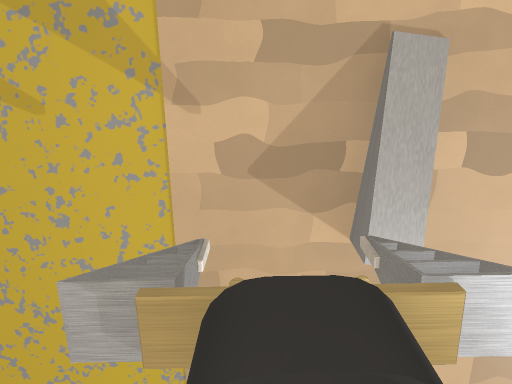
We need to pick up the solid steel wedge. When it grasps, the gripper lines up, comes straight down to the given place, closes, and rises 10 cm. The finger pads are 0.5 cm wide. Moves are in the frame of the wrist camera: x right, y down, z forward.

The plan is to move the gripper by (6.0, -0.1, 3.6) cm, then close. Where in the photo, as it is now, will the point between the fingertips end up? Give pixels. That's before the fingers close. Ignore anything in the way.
(390, 232)

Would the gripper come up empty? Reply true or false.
false
